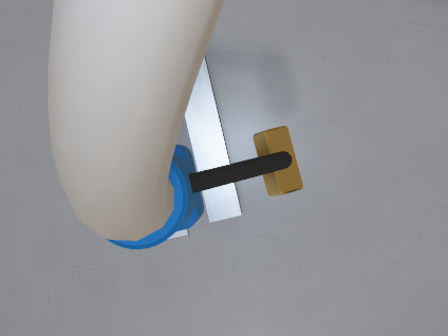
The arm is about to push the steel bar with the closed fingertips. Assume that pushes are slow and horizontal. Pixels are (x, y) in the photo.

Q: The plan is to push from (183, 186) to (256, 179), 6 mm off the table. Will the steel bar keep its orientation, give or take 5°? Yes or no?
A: No
